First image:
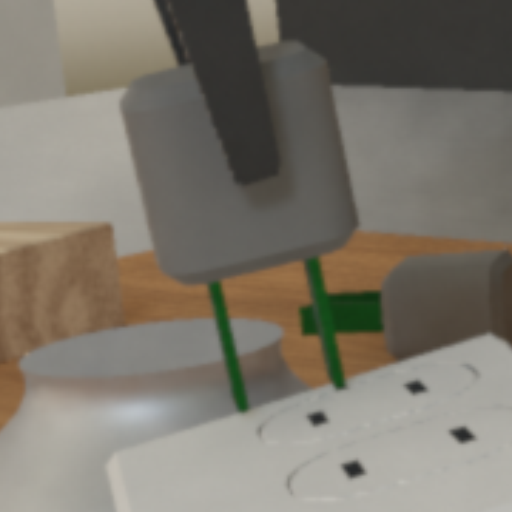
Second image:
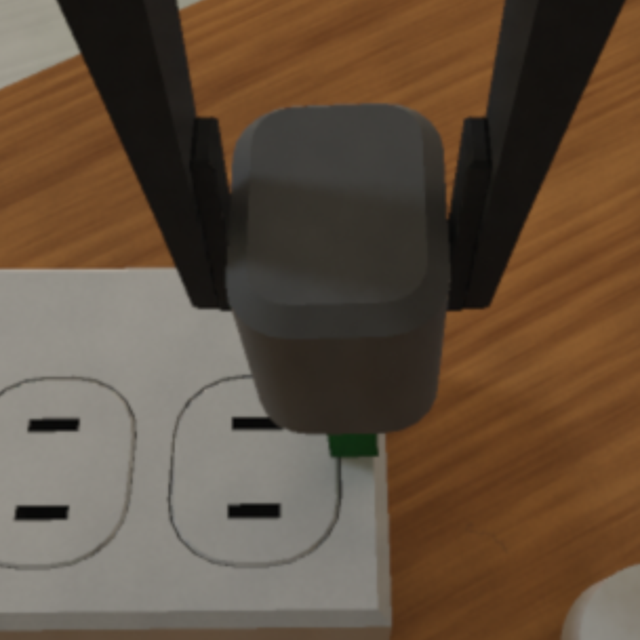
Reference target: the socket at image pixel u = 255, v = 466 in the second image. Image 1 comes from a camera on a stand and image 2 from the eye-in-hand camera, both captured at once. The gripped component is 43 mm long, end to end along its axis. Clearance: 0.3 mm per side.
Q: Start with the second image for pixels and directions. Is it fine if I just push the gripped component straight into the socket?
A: Not yet. Tilt the gripped component's back end 3° right and 4° to the far side, pivoting on its tip. Move the gripped component 14 mm left and 7 mm to the near side. Then guide it straight in.
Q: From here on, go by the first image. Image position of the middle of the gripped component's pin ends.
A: x=289, y=395
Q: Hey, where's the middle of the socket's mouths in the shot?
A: x=366, y=402
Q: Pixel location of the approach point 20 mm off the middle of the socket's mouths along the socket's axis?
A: x=322, y=248
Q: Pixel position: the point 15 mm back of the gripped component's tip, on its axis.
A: x=265, y=284
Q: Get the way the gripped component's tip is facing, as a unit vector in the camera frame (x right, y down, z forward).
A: [0.23, 0.92, 0.30]
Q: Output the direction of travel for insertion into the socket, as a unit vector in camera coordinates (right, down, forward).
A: [0.30, 0.92, 0.26]
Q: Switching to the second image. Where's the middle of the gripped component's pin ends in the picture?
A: x=354, y=409
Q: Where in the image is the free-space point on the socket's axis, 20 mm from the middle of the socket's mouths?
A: x=240, y=388
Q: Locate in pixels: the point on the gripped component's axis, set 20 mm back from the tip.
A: x=347, y=333
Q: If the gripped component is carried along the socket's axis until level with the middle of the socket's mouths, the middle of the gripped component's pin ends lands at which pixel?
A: x=354, y=412
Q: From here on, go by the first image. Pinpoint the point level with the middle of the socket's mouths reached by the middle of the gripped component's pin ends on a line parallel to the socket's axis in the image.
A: x=291, y=401
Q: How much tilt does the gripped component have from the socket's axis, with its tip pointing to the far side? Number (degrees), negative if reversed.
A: +3
